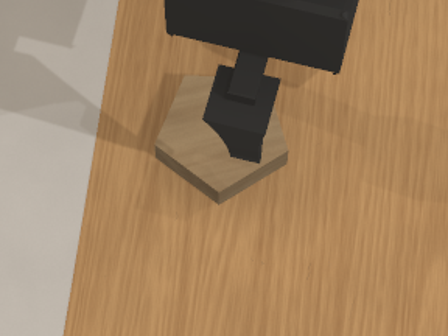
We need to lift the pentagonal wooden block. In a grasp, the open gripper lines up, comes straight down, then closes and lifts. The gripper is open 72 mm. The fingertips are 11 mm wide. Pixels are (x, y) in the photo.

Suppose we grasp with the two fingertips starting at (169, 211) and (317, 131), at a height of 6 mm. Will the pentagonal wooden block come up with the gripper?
Yes.
